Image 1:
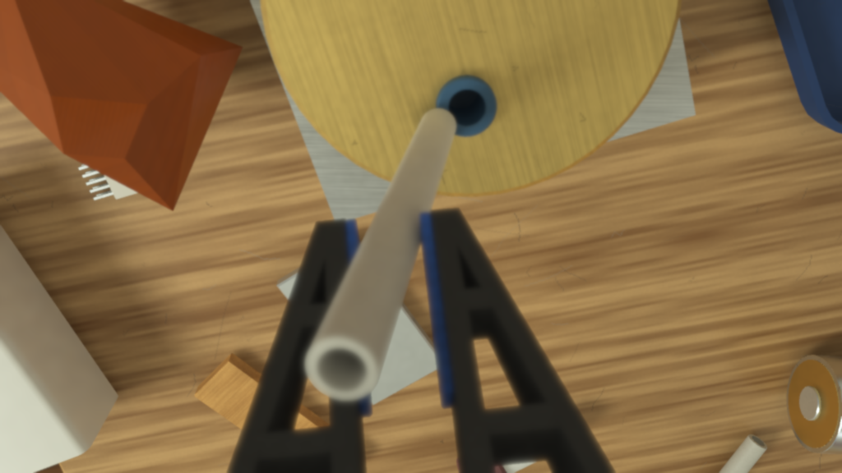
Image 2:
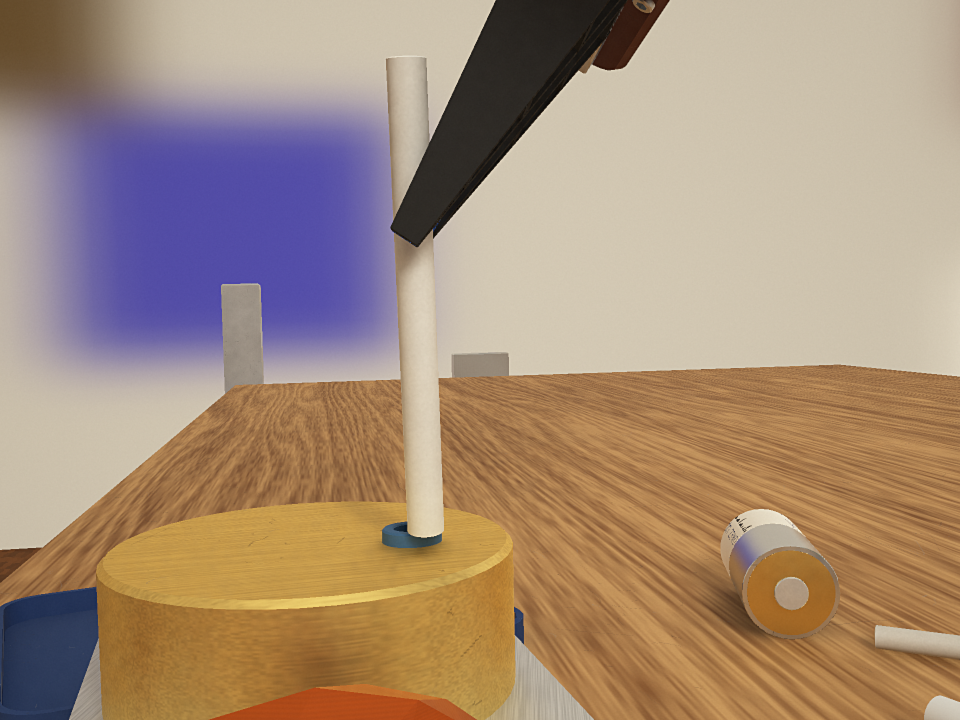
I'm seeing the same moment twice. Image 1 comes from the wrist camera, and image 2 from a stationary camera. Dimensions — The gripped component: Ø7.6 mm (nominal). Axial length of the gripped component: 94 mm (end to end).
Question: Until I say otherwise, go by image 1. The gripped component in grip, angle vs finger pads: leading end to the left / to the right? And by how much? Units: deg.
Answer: right, 11°

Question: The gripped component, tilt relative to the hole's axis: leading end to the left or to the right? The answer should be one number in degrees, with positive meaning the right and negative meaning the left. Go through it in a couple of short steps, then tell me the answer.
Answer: Leading end at (438, 125)
50 mm back along its center line: (404, 210)
If it were straight, that would be at (457, 211)
The difference has a component of 50.4 px to the left
At about 6.51 px/mm, that's 50.4 / 6.51 = 7.7 mm
Its rear end leans asin(7.7 / 50) = 9° that way, so its leading end points to the right
=> 9

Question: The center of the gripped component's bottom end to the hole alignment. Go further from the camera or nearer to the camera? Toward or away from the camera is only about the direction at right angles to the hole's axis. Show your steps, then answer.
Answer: Image 1: leading end at (438, 125), hole at (467, 108)
Image 2: leading end at (425, 530), hole at (411, 527)
Let g be the gap along the axis, d the offset away from image 1's camera, and s the offset to the right in image 1
s ≈ -6.9 mm
In image 1 it looks 1.2 mm out along the axis: 0.26 g + 0.96 d + 0.08 s = 1.2
In image 2 it looks -0.7 mm out along the axis: 0.98 g + 0.04 d + 0.22 s = -0.7
Solving: g = 0.8 mm, d = 1.6 mm
=> nearer

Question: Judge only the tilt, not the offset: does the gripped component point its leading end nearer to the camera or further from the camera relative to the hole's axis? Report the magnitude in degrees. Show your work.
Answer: Leading end at (438, 125)
50 mm back along its center line: (404, 210)
If it were straight, that would be at (457, 211)
The difference has a component of 14.9 px nearer to the camera
At about 6.07 px/mm, that's 14.9 / 6.07 = 2.5 mm
Its rear end leans asin(2.5 / 50) = 3° that way, so its leading end points further from the camera
=> further, 3°
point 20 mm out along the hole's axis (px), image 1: (477, 133)
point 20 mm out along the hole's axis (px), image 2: (409, 434)
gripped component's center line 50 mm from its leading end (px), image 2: (415, 292)
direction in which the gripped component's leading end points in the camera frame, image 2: [0.03, 0.98, 0.21]
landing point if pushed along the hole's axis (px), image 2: (426, 533)
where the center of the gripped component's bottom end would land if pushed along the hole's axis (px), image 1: (438, 125)
